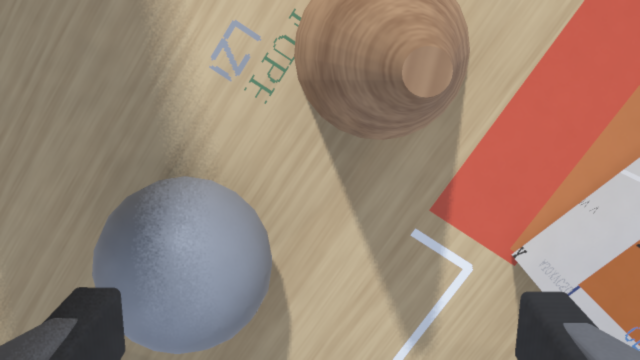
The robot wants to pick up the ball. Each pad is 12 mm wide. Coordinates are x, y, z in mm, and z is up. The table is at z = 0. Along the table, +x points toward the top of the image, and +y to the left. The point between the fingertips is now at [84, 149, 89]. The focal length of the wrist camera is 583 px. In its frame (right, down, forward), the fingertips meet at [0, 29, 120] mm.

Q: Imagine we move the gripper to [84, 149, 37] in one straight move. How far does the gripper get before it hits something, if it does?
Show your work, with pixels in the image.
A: Path of the gripper's tip: [320, 322] to [321, 237]
Height above the table: 89 mm to 37 mm
After 35 mm, a finger hits the ball at [161, 281].
Answer: About 35 mm
